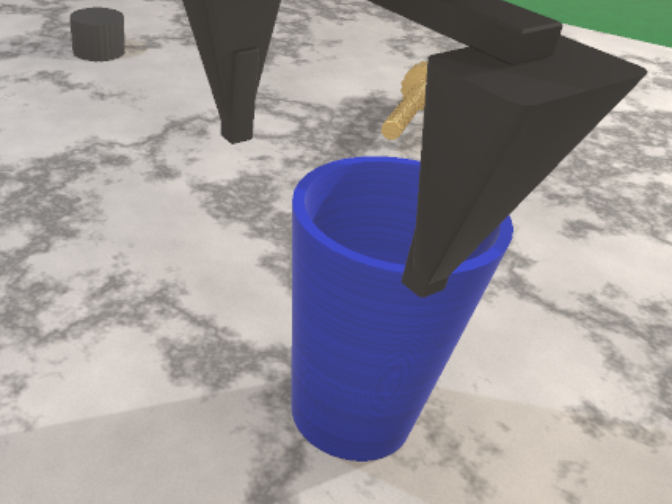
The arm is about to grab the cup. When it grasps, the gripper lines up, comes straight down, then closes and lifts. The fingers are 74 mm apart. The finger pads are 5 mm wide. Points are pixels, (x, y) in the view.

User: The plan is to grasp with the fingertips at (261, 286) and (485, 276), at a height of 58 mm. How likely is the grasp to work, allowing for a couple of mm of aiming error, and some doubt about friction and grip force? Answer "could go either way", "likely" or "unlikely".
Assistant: likely
